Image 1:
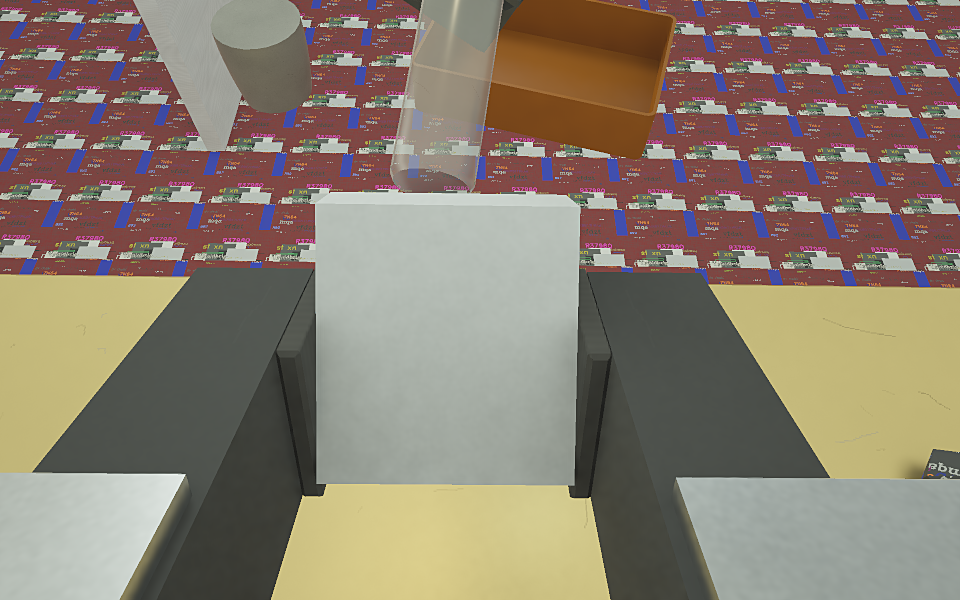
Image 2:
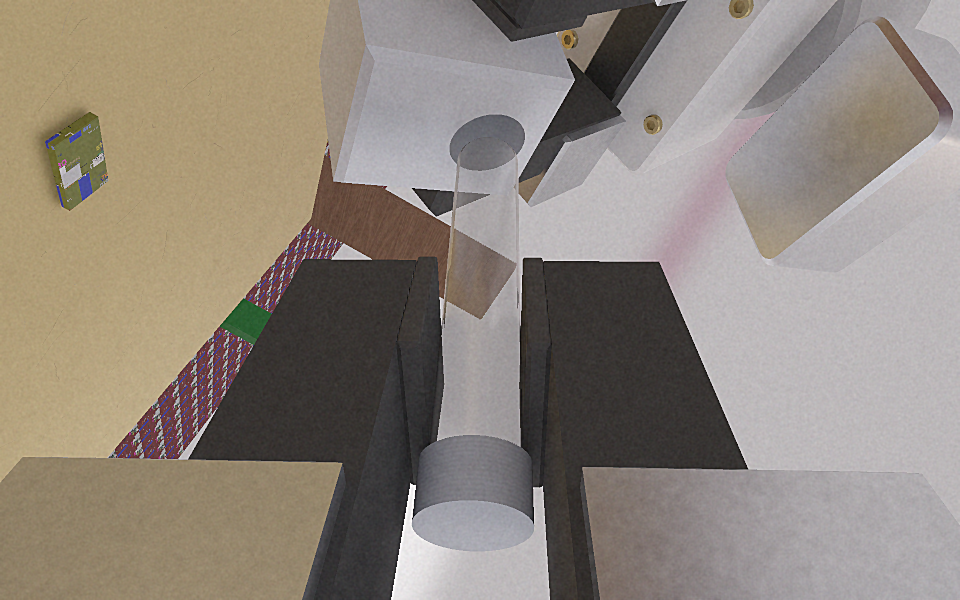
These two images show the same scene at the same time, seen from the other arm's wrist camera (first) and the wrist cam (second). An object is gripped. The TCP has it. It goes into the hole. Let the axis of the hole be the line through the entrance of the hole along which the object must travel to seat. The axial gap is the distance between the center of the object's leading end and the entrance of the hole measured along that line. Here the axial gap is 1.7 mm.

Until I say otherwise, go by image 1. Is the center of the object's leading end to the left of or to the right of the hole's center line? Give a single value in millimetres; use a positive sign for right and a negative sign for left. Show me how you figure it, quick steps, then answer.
Leading end at [431, 186], hole at [449, 200]
Gap along the axis ≈ 1.7 mm
Pushed straight in, it lands at [431, 200]
Its miss has a component of 18.4 px left
Scale that way ≈ 8.15 px/mm
Offset = 18.4 / 8.15 = 2.3 mm
Final answer: -2.3
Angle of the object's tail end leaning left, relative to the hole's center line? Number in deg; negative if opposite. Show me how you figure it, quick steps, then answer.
Leading end at [431, 186]
20 mm back along its center line: [455, 44]
If it were straight, that would be at [432, 18]
The difference has a component of 23.7 px right
At about 8.01 px/mm, that's 23.7 / 8.01 = 3.0 mm
Its tail end leans asin(3.0 / 20) = 9° that way, so its leading end points left
Final answer: -9
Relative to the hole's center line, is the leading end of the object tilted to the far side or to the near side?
Near side
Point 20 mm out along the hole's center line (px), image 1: [451, 34]
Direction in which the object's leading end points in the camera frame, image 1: [-0.14, 0.96, -0.24]
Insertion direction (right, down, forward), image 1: [-0.01, 1.00, 0.06]
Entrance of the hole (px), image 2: [487, 143]
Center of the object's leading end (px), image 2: [487, 160]
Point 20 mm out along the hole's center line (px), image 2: [514, 237]
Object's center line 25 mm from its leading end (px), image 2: [483, 259]
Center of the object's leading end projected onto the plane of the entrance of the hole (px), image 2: [485, 153]
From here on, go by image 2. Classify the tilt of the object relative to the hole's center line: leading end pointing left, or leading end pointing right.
Right
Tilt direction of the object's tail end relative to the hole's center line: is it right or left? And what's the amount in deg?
10° left
